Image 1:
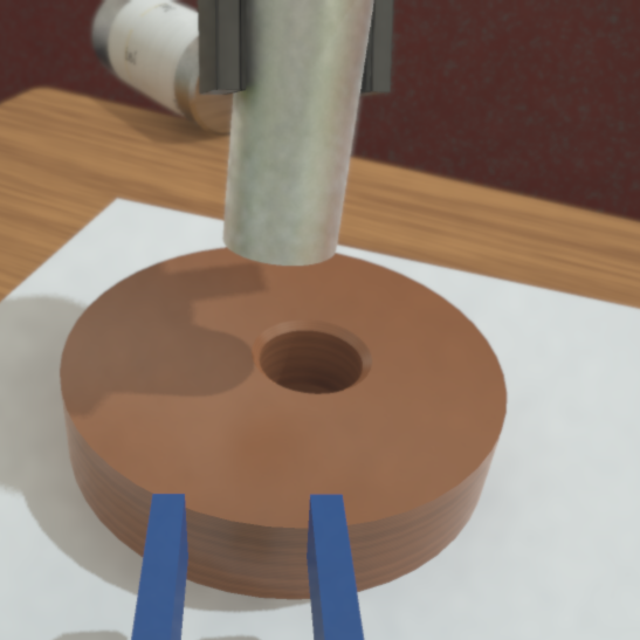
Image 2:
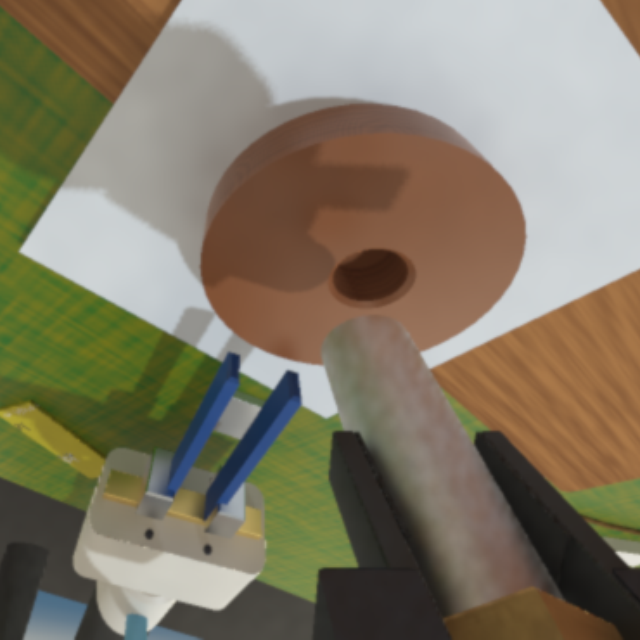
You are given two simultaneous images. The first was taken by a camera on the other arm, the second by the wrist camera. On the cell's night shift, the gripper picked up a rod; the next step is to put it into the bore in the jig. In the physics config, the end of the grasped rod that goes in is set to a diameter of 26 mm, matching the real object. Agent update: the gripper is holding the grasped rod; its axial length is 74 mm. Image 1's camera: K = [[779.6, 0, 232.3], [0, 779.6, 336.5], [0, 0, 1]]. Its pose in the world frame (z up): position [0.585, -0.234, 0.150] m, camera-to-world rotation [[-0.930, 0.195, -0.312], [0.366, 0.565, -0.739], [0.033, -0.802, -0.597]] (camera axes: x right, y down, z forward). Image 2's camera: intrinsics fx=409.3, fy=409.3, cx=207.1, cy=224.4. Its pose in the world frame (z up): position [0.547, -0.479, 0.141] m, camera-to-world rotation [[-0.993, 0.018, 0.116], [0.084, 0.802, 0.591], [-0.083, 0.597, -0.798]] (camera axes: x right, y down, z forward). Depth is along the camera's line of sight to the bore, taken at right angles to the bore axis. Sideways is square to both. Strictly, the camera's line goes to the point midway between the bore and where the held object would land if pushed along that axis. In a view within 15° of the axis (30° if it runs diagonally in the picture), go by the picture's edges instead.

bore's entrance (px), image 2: (371, 280)
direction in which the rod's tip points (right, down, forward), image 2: [0.00, -0.50, 0.87]
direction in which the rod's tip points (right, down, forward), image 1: [-0.08, 0.87, 0.48]
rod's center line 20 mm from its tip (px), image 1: (289, 156)
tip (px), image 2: (364, 347)
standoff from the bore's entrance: 32 mm

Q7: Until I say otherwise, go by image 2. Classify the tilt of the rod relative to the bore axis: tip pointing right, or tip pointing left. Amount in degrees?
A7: 7° left

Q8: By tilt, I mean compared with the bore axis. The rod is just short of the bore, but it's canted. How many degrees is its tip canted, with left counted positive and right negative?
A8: +7°
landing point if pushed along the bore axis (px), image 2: (344, 273)
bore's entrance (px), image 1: (311, 354)
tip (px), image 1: (279, 242)
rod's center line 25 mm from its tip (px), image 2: (398, 425)
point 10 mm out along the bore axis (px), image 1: (315, 322)

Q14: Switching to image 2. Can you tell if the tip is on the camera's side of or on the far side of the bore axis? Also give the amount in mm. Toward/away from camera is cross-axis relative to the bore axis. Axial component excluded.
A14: 7 mm to the camera's side

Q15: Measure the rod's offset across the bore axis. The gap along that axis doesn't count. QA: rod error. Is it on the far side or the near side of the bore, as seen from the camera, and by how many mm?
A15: Near side, 7 mm
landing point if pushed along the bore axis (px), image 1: (270, 354)

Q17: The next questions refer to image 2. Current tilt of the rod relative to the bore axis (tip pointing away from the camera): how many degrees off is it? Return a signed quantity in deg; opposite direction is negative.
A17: 4

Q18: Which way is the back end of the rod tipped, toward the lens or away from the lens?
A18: Toward the lens
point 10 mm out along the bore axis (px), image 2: (378, 300)
